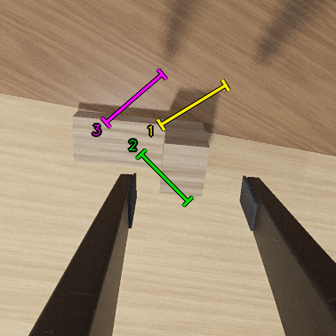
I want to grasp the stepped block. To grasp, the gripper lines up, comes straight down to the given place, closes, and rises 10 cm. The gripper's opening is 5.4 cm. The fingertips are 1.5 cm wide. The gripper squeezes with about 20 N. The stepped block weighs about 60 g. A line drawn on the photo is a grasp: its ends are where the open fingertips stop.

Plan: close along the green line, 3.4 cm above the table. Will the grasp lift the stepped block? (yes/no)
no
